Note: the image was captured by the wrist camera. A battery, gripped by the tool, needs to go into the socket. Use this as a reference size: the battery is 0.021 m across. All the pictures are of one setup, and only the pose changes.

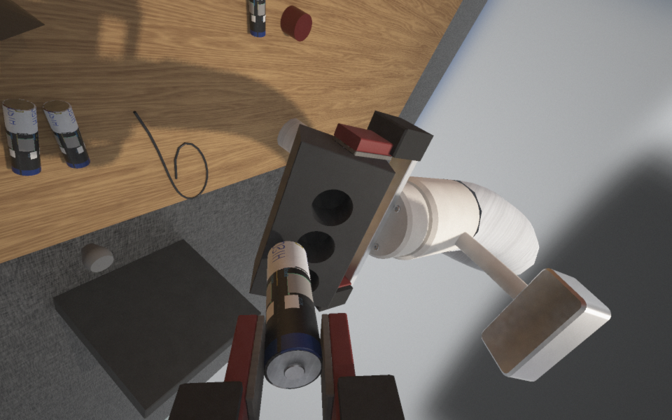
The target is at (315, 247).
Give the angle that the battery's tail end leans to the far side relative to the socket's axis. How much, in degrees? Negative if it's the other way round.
-3.7
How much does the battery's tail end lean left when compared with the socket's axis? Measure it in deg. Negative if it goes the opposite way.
-3.1

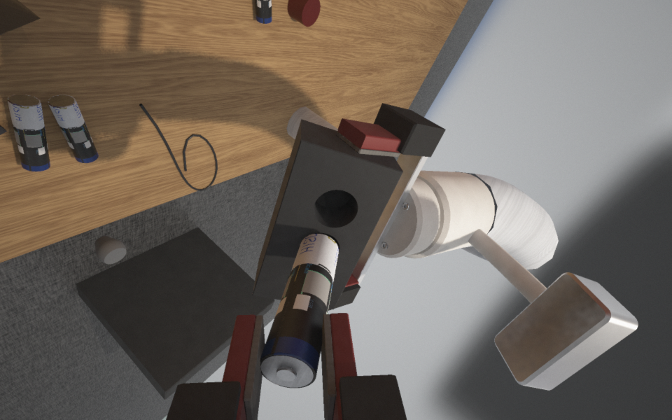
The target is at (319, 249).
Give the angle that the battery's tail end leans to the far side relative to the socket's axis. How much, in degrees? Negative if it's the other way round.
-0.8
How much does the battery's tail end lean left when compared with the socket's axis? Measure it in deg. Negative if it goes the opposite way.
11.8

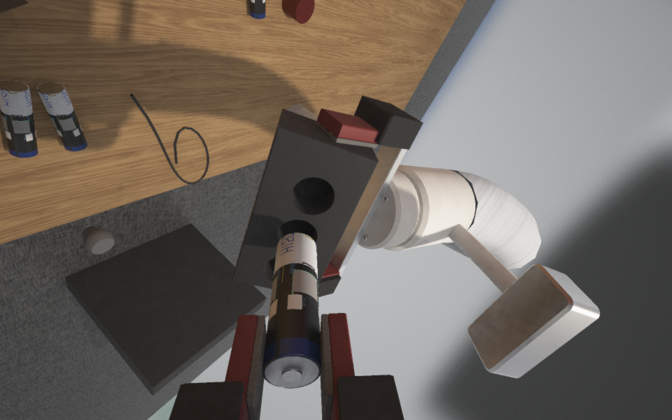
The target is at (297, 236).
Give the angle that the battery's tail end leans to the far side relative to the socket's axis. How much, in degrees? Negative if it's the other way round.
0.0
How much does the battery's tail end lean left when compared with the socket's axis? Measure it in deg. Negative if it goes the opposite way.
0.2

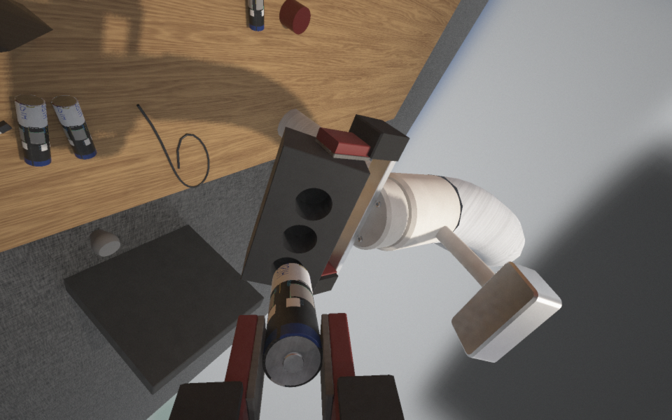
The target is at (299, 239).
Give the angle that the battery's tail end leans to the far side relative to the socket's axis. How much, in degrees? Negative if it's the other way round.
-21.6
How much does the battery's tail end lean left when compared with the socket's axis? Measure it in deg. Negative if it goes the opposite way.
-1.6

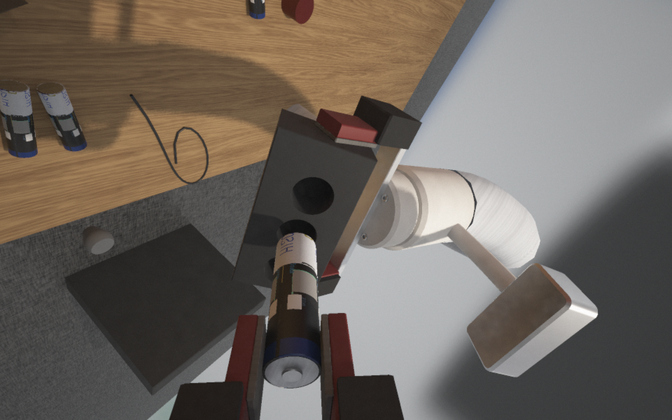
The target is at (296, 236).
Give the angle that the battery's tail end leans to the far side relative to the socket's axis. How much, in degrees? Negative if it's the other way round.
0.0
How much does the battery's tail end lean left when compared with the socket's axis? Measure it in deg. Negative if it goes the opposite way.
0.0

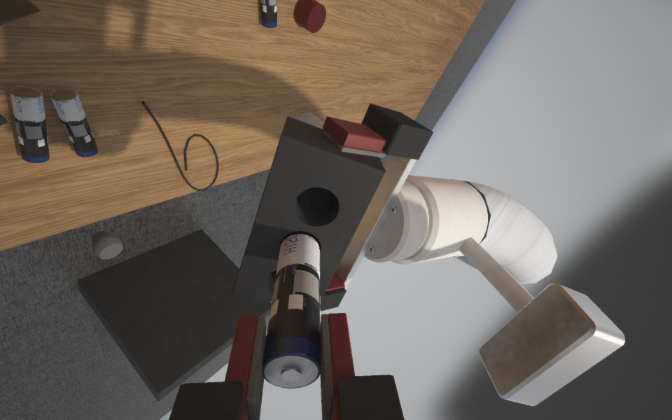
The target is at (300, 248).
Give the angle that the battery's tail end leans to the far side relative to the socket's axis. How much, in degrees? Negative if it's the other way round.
0.4
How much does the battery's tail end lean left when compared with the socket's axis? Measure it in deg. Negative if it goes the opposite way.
-0.4
